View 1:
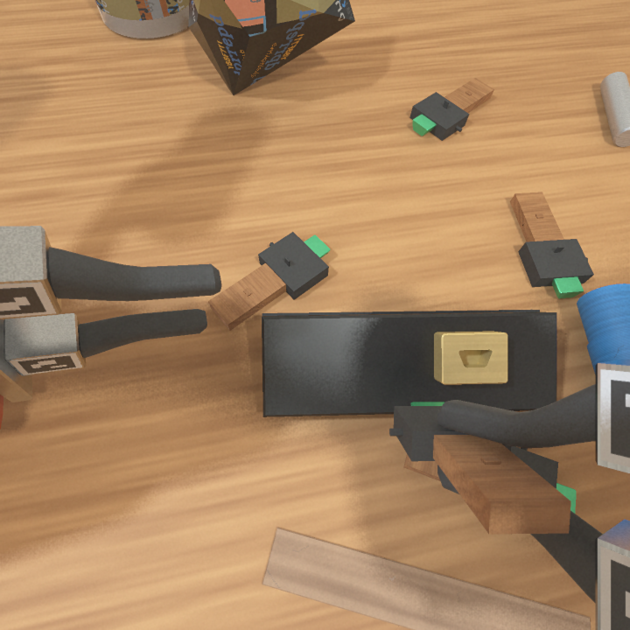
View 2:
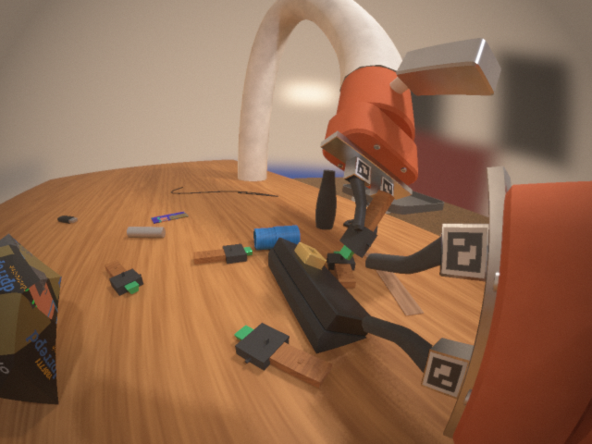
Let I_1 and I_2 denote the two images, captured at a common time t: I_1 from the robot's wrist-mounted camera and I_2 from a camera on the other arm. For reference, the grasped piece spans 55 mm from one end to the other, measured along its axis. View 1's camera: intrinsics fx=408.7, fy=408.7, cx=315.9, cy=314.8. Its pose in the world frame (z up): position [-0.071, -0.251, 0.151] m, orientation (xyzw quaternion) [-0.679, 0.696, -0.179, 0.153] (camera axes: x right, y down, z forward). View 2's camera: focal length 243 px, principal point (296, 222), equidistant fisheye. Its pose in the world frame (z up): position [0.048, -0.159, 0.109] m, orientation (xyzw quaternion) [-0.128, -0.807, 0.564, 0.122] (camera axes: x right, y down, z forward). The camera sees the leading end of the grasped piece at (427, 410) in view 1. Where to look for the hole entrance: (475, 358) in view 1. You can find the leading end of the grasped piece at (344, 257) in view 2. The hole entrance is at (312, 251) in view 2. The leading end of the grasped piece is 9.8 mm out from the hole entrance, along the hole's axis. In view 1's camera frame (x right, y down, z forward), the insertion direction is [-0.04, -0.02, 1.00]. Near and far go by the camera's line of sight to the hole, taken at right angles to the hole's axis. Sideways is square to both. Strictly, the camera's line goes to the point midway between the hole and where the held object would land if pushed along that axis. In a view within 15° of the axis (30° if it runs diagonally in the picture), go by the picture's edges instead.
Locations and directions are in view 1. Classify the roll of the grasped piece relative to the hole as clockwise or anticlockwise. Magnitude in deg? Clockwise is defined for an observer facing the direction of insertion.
Clockwise, 1°
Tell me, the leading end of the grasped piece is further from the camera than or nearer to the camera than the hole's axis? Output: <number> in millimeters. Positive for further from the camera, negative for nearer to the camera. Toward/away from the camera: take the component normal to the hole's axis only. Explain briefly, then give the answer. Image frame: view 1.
View 1: tip at (427, 410), hole at (475, 358)
View 2: tip at (344, 257), hole at (312, 251)
Let g be the gap along the axis, d the offset away from view 1's camera, and s the offset downward in view 1
s ≈ 21.2 mm
In view 1 it looks -8.5 mm out along the axis: 0.42 g + 0.89 d - 0.16 s = -8.5
In view 2 it looks 8.1 mm out along the axis: 0.98 g + 0.2 d + 0.02 s = 8.1
Solving: g = 10.0 mm, d = -10.4 mm
Answer: -10.4
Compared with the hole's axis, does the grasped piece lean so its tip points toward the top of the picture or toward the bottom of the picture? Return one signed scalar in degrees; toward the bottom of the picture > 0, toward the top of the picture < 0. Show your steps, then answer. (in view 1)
Tip at (427, 410)
50 mm back along its center line: (514, 501)
If it were straight, that would be at (515, 482)
The difference has a component of 17.7 px toward the bottom of the picture
At about 5.59 px/mm, that's 17.7 / 5.59 = 3.2 mm
Its back end leans asin(3.2 / 50) = 4° that way, so its tip points toward the top of the picture
Answer: -4
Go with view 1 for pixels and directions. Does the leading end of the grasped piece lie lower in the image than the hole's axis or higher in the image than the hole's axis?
Lower
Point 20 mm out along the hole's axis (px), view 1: (506, 368)
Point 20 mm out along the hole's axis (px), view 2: (326, 228)
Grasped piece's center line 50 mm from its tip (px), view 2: (383, 199)
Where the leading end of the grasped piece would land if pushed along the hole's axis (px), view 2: (337, 268)
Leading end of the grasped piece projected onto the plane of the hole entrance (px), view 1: (418, 402)
